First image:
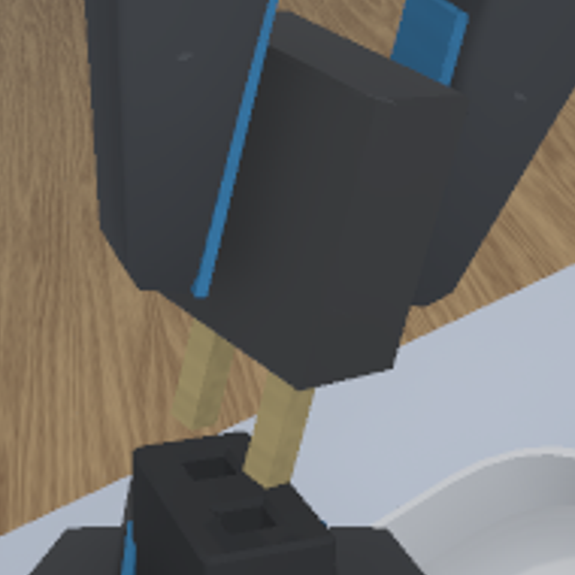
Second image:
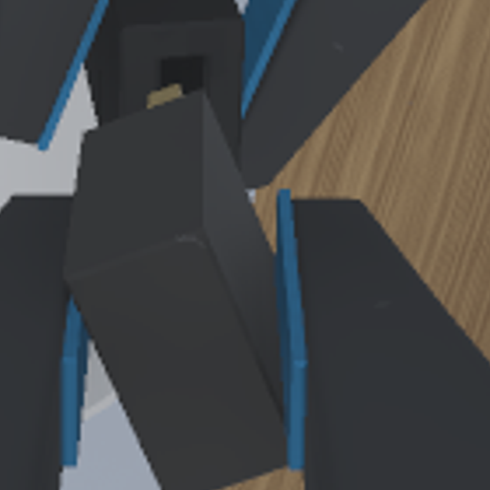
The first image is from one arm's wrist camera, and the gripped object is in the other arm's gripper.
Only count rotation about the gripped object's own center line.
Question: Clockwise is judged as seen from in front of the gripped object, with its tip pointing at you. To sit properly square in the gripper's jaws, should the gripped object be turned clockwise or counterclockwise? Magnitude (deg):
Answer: counterclockwise, 22.5 degrees
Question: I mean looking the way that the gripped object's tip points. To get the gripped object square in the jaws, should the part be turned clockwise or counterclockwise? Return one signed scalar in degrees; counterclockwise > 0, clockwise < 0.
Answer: -22.5
